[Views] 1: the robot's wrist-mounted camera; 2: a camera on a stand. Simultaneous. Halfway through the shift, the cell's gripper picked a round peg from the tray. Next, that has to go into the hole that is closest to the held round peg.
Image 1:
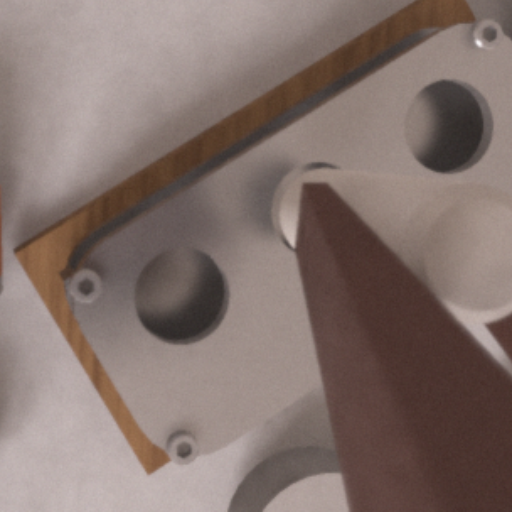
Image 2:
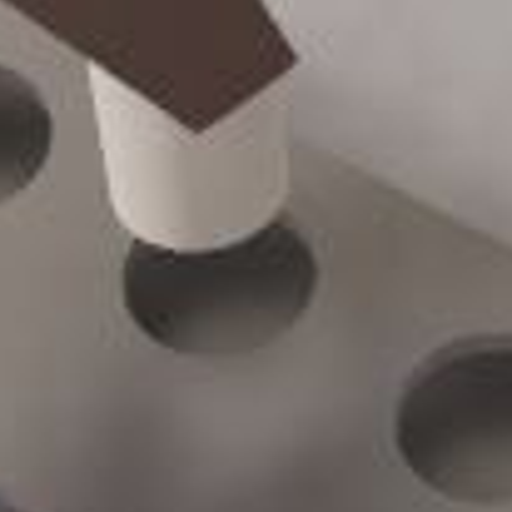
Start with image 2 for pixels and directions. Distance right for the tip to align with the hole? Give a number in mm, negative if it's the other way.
0.2

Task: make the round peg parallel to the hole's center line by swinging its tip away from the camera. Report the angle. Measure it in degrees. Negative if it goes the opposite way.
6.7

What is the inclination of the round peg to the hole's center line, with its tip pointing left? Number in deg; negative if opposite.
1.8

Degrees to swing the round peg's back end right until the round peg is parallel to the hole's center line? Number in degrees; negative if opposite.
-1.8

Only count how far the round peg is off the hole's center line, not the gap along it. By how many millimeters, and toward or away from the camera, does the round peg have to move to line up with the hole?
3.5 mm toward the camera.

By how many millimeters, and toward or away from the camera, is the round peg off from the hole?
3.5 mm away from the camera.

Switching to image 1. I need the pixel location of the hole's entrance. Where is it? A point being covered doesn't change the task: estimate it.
[317, 210]

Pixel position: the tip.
[322, 213]

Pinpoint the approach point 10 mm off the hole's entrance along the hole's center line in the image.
[339, 217]

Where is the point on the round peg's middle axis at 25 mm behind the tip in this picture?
[373, 227]

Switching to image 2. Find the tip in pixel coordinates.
[202, 196]

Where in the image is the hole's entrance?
[219, 274]

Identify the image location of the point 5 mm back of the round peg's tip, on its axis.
[197, 164]

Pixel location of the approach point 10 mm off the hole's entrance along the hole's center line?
[208, 221]

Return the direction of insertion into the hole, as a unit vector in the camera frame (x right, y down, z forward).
[0.00, 0.57, 0.82]

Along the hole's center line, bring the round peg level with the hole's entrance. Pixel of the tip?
[212, 247]

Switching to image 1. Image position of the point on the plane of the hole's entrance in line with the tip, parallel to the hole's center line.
[302, 206]

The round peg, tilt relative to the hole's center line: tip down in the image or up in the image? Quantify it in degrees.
1.4 deg down

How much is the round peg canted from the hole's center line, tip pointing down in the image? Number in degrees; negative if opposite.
1.4

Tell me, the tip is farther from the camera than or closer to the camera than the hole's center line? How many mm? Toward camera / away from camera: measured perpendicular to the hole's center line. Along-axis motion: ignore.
3.5 mm closer

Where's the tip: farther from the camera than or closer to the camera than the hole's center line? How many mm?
3.5 mm closer
